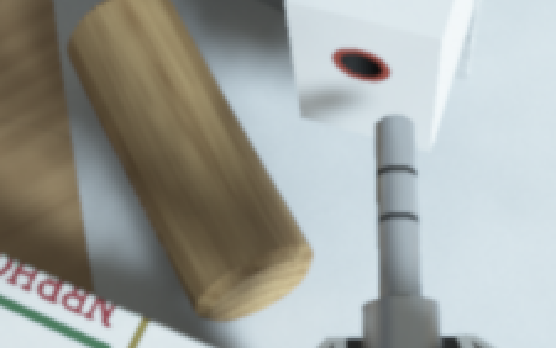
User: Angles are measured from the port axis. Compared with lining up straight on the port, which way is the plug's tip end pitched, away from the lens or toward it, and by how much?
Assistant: Away from the lens, 2°
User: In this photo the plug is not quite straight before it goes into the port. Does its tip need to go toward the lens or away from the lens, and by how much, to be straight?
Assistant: Toward the lens, 2°
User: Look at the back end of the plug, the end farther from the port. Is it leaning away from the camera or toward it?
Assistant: Toward it
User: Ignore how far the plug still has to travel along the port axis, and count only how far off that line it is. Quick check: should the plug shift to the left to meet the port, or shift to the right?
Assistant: It should shift to the left.
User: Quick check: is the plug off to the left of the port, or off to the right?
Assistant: It's off to the right.
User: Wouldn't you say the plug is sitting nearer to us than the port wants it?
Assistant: No
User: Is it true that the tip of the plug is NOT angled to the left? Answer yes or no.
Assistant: no
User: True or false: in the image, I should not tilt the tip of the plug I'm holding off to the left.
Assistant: True
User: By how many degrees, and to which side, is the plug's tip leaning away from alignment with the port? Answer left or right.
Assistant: 18 degrees, left
